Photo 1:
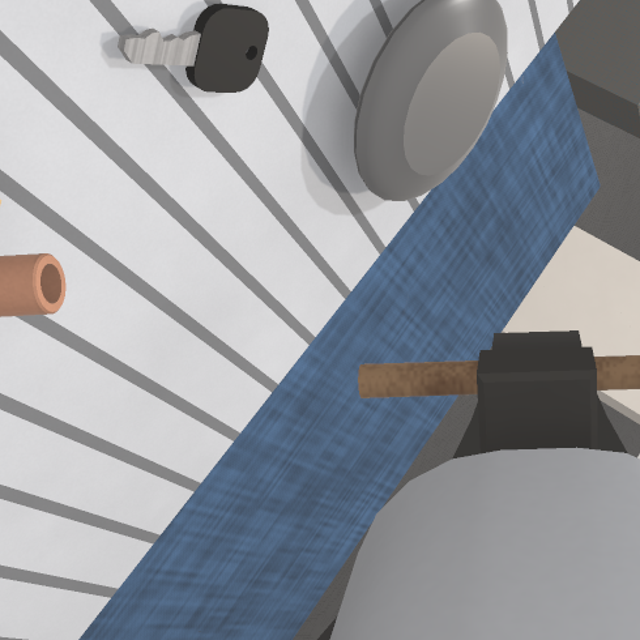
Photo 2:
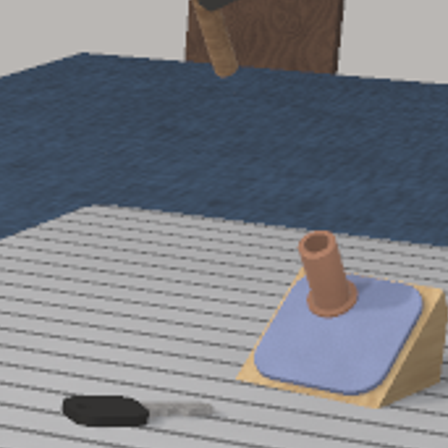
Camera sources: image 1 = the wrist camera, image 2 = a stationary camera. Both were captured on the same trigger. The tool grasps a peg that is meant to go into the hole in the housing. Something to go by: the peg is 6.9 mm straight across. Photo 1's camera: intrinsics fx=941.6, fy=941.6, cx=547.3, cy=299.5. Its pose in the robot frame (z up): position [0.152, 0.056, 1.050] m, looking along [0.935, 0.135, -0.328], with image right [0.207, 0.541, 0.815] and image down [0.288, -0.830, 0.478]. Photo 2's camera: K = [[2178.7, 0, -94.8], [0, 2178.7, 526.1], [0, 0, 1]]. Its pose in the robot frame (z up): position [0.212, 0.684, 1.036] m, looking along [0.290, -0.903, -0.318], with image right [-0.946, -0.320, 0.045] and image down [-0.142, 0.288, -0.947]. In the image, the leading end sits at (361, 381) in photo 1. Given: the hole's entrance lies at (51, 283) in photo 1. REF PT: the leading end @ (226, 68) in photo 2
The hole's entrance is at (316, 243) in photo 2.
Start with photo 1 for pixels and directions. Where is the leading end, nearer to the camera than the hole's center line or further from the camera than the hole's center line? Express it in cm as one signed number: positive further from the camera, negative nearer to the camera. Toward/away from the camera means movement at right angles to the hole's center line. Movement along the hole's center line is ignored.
1.29
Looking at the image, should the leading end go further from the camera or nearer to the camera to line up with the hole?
Nearer
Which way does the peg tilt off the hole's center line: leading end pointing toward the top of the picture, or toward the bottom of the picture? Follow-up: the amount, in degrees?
Up, 1.4 degrees
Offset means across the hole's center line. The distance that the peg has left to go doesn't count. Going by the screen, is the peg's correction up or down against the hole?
The correction is up on the screen.
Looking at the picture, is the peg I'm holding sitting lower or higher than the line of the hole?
lower
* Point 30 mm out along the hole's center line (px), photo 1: (210, 274)
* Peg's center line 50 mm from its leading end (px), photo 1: (609, 373)
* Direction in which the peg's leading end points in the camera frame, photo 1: [-1.00, 0.03, -0.01]
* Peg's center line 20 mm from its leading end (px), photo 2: (209, 14)
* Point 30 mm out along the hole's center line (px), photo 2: (296, 170)
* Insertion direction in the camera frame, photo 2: [0.34, 0.60, 0.72]
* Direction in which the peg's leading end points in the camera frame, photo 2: [0.34, 0.62, 0.71]
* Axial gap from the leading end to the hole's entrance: 5.47 cm
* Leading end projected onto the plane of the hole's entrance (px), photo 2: (267, 203)
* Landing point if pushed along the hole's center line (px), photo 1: (90, 396)
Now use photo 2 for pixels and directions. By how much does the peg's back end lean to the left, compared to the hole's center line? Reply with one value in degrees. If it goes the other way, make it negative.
0.4
